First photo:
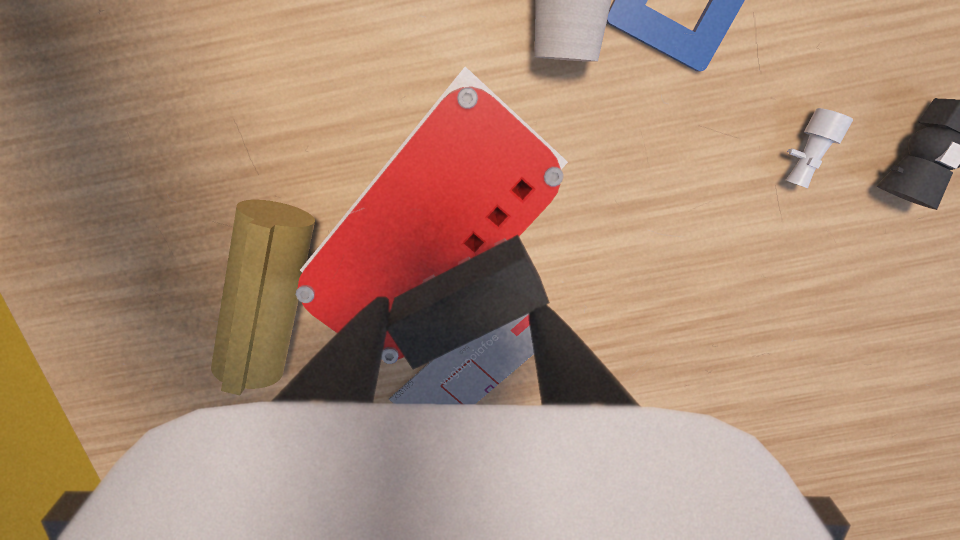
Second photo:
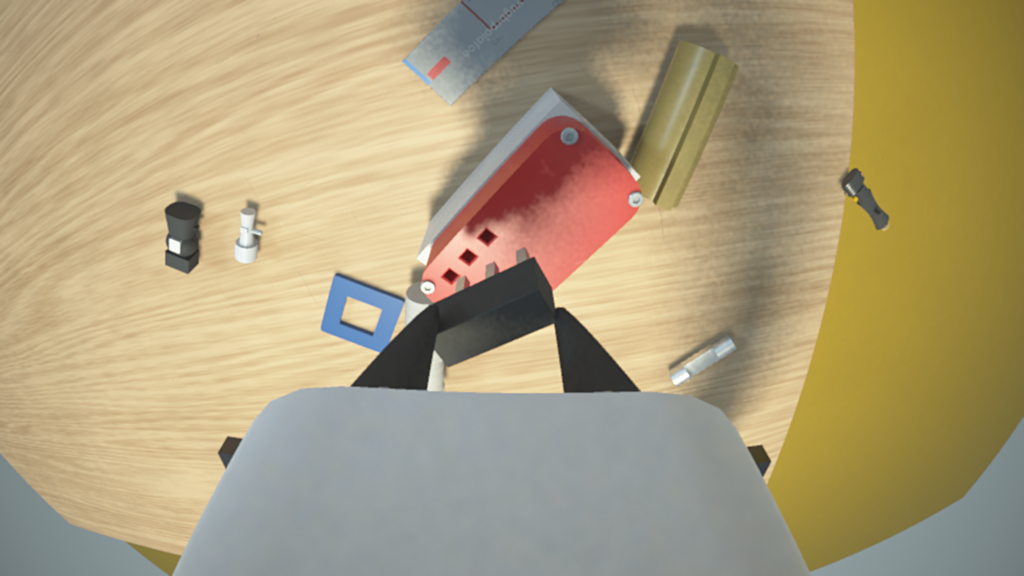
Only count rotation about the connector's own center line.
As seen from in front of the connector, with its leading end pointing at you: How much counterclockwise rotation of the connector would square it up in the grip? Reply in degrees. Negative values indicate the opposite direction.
30
